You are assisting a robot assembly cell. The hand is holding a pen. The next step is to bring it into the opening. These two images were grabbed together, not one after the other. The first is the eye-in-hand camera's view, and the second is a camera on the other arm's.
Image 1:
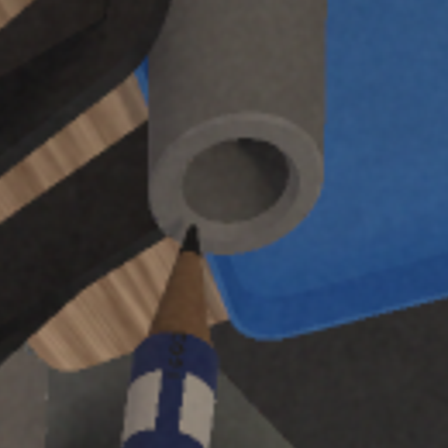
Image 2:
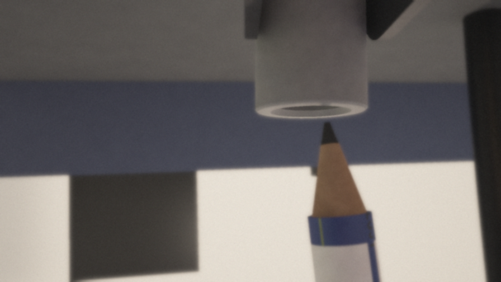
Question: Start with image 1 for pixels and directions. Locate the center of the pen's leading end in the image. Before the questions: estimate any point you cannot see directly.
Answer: [193, 228]
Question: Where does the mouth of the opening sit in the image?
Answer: [234, 192]
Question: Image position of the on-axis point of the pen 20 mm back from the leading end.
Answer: [170, 404]
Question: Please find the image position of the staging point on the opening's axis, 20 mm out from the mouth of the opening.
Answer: [233, 374]
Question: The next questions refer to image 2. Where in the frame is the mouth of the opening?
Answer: [310, 111]
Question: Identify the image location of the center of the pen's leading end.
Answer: [326, 122]
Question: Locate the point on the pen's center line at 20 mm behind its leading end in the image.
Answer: [343, 244]
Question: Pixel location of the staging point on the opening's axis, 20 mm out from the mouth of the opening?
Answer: [311, 223]
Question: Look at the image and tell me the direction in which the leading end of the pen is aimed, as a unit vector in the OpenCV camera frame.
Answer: [-0.10, -0.99, 0.14]
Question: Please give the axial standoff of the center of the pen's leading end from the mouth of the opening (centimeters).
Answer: 0.24 cm
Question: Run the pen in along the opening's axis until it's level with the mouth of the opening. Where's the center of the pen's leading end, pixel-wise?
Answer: [326, 108]
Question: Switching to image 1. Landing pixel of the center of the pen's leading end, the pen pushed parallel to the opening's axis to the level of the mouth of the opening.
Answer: [193, 206]
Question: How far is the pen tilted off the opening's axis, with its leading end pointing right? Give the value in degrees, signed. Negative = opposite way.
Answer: 7
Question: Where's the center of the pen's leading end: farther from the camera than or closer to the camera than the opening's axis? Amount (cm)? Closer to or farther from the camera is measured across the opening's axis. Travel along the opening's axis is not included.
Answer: farther, 0.14 cm
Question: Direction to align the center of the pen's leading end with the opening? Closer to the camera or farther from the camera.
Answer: closer
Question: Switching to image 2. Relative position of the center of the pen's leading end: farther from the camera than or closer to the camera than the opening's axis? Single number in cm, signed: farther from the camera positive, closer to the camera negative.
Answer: -0.41
